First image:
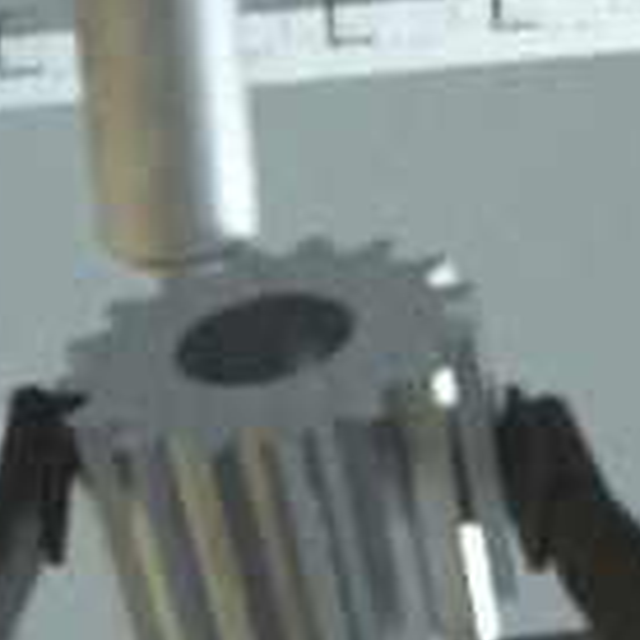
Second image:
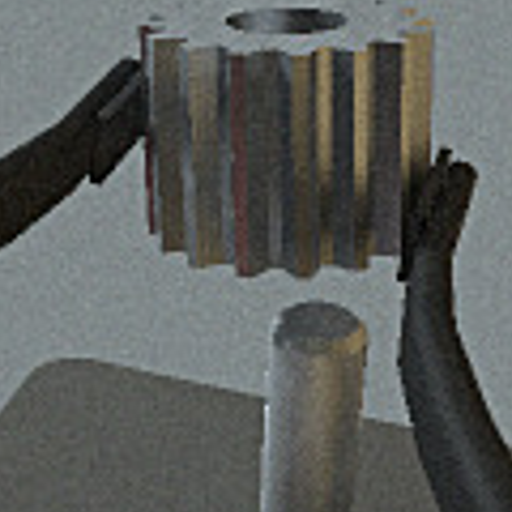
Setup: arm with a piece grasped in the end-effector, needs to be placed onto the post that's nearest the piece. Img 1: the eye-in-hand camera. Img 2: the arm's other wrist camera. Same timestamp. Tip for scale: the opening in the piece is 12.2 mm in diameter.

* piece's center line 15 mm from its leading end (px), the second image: [287, 78]
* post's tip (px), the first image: [180, 248]
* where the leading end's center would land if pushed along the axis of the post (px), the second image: [284, 295]
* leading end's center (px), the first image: [263, 338]
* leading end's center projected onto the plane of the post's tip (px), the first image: [253, 221]
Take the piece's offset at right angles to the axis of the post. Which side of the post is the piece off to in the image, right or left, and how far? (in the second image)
Left, 4.0 mm
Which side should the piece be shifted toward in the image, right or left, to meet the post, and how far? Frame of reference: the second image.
Right, 4.0 mm
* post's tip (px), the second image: [320, 320]
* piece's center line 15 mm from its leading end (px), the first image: [307, 524]
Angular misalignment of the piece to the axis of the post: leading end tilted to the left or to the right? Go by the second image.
right
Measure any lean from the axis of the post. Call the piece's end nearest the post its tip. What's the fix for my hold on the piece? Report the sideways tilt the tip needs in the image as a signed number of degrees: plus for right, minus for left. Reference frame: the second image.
-6°
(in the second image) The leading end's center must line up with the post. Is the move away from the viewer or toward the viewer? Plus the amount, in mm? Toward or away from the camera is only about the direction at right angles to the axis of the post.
toward, 4.4 mm
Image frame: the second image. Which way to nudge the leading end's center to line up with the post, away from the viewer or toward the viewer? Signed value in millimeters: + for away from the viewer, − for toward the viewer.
-4.4
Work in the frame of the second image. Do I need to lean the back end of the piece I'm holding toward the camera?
Yes.
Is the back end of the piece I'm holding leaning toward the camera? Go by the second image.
No.
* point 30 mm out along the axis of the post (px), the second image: [351, 37]
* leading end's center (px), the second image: [290, 224]
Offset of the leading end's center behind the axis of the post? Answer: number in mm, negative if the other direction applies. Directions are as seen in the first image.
+3.5
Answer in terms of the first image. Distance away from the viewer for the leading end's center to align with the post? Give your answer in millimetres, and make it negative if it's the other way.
-3.5
